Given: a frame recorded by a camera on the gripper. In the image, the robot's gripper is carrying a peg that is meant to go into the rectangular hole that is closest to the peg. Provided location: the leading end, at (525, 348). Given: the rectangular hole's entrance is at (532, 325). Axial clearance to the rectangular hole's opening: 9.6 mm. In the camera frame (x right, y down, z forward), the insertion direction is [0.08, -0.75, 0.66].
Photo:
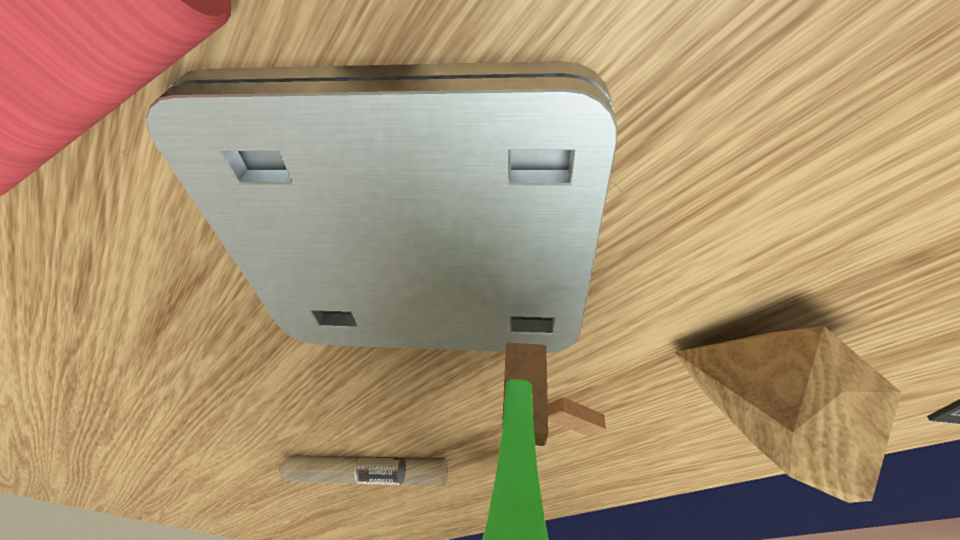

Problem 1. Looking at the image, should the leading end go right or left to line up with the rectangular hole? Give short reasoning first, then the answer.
Leading end at (525, 348), rectangular hole at (532, 325)
Gap along the axis ≈ 9.6 mm
Pushed straight in, it lands at (525, 321)
Its miss has a component of 6.5 px left
Scale that way ≈ 3.31 px/mm
Offset = 6.5 / 3.31 = 2.0 mm
=> right
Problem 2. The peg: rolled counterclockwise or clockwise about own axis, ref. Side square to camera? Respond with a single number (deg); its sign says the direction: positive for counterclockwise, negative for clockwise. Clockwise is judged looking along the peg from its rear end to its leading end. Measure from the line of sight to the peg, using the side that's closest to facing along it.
-3
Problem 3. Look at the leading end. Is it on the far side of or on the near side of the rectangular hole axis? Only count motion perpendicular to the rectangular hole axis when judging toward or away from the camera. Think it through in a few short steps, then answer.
Leading end at (525, 348), rectangular hole at (532, 325)
Gap along the axis ≈ 9.6 mm
Pushed straight in, it lands at (525, 321)
Its miss has a component of 4.3 px to the near side
Scale that way ≈ 1.89 px/mm
Offset = 4.3 / 1.89 = 2.3 mm
=> near side
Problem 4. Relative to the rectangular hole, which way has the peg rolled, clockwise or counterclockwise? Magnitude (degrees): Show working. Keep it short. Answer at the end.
Across its leading end, its midline runs from (508, 347) to (542, 349)
Matched to the rectangular hole, that would run from (508, 348) to (542, 349)
So it's rolled about 2° clockwise
=> clockwise, 2°
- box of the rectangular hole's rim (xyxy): [511, 317, 554, 334]
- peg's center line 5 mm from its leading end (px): (525, 363)
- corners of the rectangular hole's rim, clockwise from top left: (511, 317), (554, 318), (552, 334), (511, 332)
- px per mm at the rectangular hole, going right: 3.3
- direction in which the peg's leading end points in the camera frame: [0.08, -0.75, 0.66]
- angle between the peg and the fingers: 0°
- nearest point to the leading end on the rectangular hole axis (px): (532, 353)
